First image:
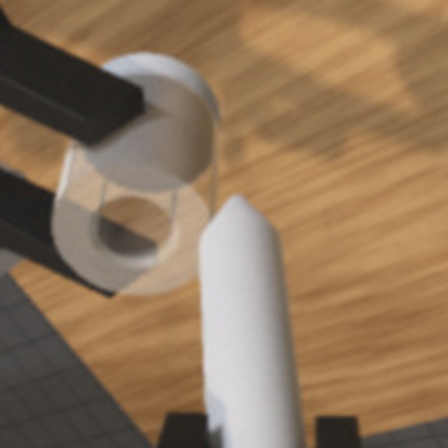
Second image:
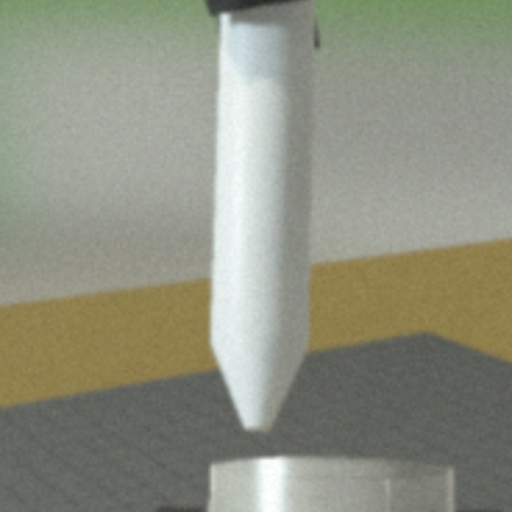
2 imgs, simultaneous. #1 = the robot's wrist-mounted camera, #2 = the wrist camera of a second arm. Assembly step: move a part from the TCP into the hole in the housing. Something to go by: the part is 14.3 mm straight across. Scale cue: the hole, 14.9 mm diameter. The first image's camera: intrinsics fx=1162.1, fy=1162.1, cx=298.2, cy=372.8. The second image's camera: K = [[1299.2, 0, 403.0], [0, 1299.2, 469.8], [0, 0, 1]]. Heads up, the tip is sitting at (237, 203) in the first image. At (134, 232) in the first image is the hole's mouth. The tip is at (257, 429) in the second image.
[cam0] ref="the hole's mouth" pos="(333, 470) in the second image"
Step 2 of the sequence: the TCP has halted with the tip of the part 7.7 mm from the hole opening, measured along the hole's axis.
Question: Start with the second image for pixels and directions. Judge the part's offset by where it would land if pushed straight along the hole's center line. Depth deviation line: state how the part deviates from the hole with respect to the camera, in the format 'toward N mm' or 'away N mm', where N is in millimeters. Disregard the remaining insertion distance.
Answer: away 21.3 mm
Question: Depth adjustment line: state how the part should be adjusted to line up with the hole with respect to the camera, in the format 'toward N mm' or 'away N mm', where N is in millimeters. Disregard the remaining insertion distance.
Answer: toward 21.3 mm
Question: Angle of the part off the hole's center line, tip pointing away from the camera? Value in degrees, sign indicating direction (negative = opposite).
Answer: -4
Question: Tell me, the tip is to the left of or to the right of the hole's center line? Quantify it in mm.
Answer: Left, 10.5 mm
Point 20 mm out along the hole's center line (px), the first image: (124, 299)
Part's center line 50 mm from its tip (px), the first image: (253, 395)
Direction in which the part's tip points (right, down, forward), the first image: [-0.09, -0.69, 0.72]
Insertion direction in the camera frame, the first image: [-0.02, -0.69, 0.73]
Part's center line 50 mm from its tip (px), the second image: (266, 106)
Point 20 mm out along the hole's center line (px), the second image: (335, 318)
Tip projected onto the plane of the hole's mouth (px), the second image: (256, 481)
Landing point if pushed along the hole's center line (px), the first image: (238, 179)
